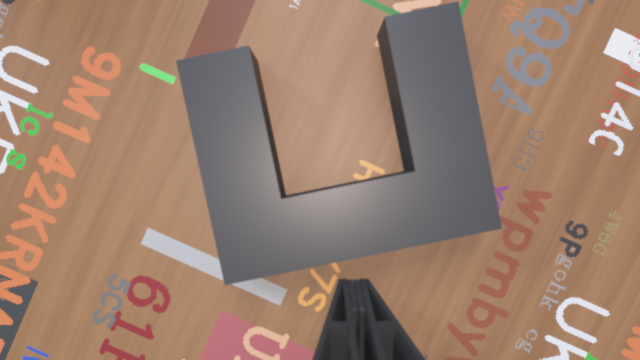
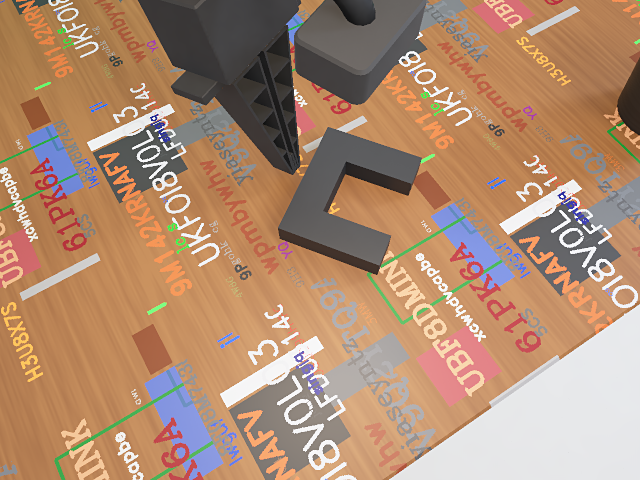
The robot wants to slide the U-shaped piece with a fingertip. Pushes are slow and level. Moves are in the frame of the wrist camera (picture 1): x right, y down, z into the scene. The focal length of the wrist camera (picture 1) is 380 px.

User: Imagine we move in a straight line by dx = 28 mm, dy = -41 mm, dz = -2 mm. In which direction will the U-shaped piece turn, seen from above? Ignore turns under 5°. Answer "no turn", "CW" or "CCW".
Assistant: CCW

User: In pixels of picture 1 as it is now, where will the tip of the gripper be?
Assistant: [440, 177]

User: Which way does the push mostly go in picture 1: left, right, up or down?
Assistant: up

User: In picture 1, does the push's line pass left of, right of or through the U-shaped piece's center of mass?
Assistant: Right of it

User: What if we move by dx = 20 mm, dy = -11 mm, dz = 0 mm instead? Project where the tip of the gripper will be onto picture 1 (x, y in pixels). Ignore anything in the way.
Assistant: [414, 268]

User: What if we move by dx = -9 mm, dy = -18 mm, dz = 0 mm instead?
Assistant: [326, 247]
